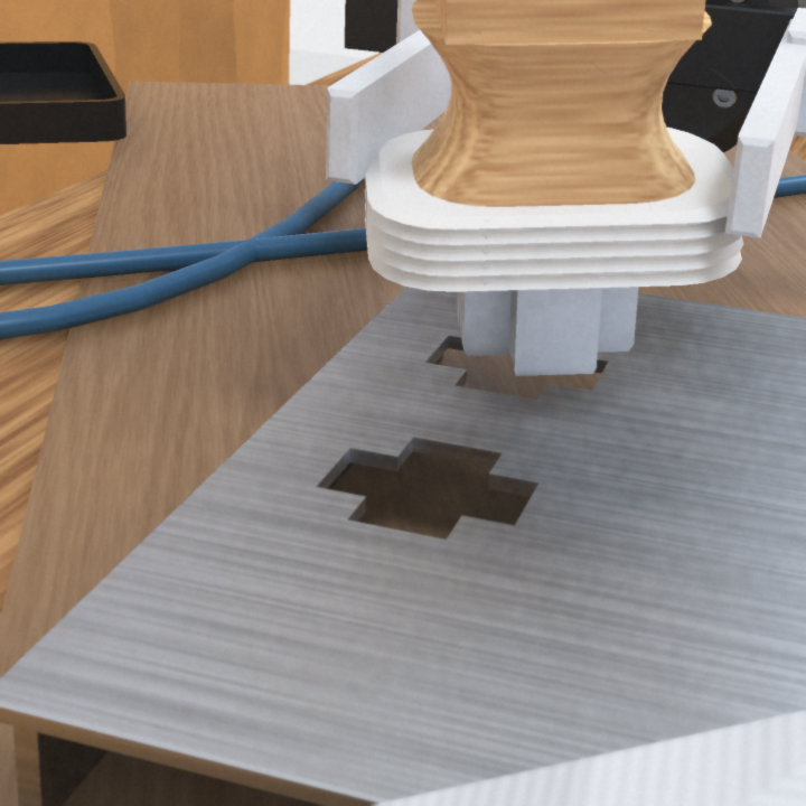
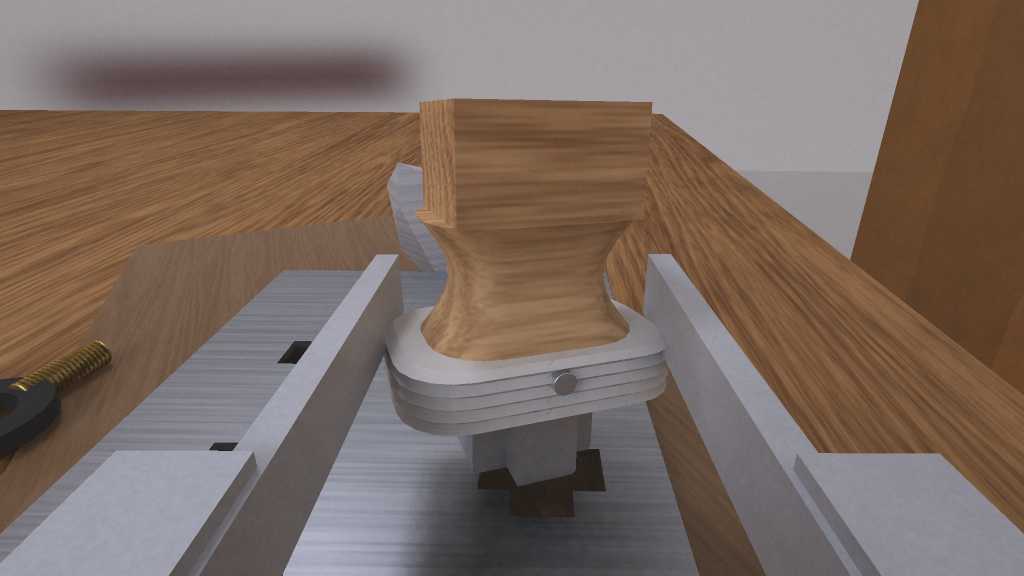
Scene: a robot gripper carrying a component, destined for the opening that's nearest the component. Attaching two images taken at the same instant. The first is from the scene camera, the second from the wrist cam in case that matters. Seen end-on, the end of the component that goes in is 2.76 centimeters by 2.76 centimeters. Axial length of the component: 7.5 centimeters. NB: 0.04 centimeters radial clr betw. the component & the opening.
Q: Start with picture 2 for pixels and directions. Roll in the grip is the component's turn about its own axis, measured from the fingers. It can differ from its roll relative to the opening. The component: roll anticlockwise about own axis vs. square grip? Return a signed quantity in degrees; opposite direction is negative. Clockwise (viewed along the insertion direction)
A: 20.9
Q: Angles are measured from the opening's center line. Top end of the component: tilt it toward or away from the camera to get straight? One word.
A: toward
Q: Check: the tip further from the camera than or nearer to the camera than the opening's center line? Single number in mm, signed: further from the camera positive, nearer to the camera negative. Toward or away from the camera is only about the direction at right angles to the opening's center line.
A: 0.8
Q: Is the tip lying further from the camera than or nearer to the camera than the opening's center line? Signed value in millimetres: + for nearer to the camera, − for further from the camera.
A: -0.8
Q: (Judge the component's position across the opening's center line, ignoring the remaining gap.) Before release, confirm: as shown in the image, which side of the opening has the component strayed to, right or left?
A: Left
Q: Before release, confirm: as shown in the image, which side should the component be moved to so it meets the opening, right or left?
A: Right
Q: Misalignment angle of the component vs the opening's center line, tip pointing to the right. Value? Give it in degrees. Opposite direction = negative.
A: -0.4
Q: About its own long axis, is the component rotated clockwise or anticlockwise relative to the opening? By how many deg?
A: anticlockwise, 21.8°
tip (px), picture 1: (543, 336)
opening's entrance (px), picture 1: (517, 361)
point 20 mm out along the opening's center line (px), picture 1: (526, 248)
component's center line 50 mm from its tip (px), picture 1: (558, 39)
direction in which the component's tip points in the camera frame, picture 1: [0.00, 0.86, 0.51]
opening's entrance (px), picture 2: (541, 468)
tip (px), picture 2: (523, 446)
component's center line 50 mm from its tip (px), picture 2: (526, 231)
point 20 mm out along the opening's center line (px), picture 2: (542, 396)
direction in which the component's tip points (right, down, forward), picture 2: [-0.01, 0.96, 0.29]
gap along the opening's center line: 5.7 mm
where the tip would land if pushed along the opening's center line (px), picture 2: (523, 465)
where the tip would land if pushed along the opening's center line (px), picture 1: (540, 367)
